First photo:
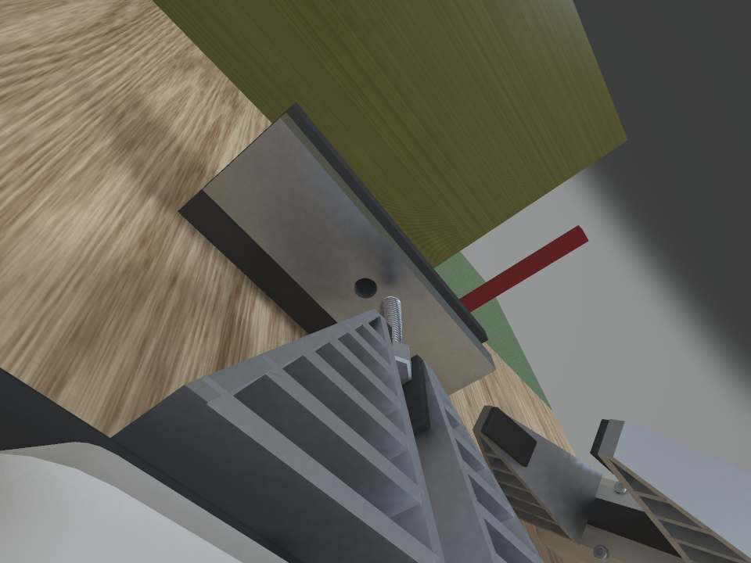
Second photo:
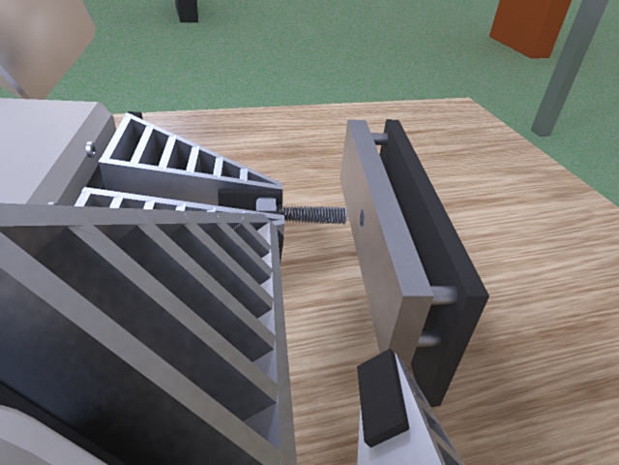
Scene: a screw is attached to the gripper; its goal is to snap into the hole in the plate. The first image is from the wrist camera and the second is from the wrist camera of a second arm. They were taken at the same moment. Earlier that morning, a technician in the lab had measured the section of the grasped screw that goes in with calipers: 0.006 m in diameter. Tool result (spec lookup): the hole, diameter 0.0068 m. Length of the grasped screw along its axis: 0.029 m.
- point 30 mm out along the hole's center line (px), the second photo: [274, 217]
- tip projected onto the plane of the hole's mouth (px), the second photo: [366, 216]
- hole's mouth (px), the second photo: [361, 218]
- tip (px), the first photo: [390, 304]

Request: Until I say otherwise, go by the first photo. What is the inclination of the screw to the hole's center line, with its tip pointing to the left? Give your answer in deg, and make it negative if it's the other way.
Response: -1
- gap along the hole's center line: 7 mm
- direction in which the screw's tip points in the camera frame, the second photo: [1.00, 0.03, 0.08]
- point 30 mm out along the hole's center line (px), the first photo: [360, 354]

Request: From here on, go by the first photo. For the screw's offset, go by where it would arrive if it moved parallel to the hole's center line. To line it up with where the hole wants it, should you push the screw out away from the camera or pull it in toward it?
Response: Pull in
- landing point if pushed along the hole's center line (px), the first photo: [390, 291]
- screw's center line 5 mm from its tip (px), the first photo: [390, 314]
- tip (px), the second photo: [345, 215]
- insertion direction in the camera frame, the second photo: [0.99, 0.01, 0.10]
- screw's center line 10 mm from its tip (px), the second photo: [314, 214]
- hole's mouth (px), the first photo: [365, 288]

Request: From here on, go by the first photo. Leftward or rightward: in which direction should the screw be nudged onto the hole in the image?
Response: Leftward

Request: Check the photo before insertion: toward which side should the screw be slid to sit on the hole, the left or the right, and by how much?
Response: The left, 7 mm
